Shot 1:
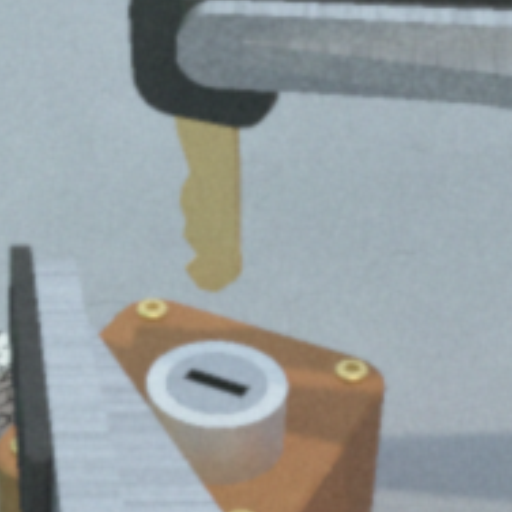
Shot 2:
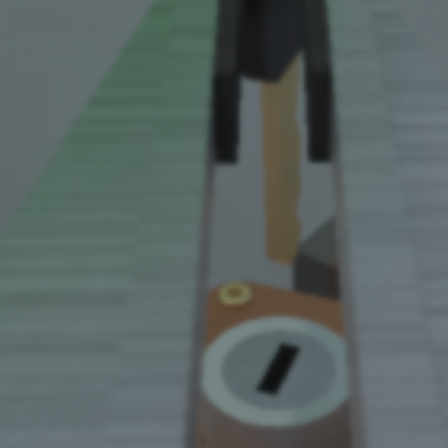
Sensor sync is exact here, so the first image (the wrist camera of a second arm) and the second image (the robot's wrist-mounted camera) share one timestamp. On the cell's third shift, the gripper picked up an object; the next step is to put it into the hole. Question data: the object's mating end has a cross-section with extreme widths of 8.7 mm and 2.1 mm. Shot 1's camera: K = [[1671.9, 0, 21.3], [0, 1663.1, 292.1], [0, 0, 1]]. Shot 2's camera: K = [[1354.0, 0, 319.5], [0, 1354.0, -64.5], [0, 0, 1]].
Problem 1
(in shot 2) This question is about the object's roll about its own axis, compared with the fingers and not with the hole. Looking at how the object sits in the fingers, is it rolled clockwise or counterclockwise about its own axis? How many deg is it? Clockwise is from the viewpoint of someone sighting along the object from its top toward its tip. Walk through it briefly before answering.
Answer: Across its tip, its midline runs from [278, 257] to [294, 260]
Square in the fingers, that would run from [277, 258] to [294, 258]
So it's rolled about 19° clockwise
Answer: 19° clockwise
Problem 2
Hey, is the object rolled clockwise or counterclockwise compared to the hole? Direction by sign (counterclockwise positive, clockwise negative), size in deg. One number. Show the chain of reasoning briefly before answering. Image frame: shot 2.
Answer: Across its tip, its midline runs from [278, 257] to [294, 260]
Matched to the hole, that would run from [278, 257] to [293, 260]
So it's rolled about 2° counterclockwise
Answer: +2
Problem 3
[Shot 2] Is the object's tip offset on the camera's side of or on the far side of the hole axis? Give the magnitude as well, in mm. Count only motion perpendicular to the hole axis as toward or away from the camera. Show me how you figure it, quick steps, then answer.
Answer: Shot 2: tip at [286, 258], hole at [278, 368]
Shot 1: tip at [210, 287], hole at [216, 383]
Let g be the gap along the axis, d the offset away from shot 2's camera, and s the offset to the right in shot 2
s ≈ 1.0 mm
In shot 2 it looks 12.9 mm out along the axis: 0.75 g + 0.66 d = 12.9
In shot 1 it looks -1.3 mm across the axis (right is positive): -1.0 d + 0.09 s = -1.3
Solving: g = 16.0 mm, d = 1.4 mm
Answer: 1.4 mm to the far side
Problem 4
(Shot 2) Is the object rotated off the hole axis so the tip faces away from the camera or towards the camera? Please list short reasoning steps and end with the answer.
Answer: If it were straight, the object would be seen about 53° from end-on
It's seen about 55° from end-on
Its top leans 55 - 53 = 2° away from the camera, so its tip points towards the camera
Answer: towards
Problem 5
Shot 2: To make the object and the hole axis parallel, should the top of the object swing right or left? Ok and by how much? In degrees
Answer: 1° right
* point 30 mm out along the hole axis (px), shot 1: [222, 206]
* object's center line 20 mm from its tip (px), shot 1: [206, 164]
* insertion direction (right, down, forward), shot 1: [0.04, 0.82, 0.57]
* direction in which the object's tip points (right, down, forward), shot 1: [0.09, 0.81, 0.58]
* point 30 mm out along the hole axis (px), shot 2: [277, 169]
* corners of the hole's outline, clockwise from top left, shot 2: [280, 342], [301, 347], [276, 396], [255, 391]
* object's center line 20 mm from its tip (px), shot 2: [282, 115]
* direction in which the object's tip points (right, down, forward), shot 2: [0.01, 0.93, 0.36]
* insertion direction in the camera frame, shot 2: [-0.01, 0.92, 0.40]
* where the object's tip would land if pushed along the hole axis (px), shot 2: [286, 361]
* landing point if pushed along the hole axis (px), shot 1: [207, 378]
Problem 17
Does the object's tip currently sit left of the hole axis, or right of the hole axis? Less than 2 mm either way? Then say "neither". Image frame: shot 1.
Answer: neither
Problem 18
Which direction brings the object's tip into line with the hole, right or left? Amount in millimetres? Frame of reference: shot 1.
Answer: 1.3 mm right
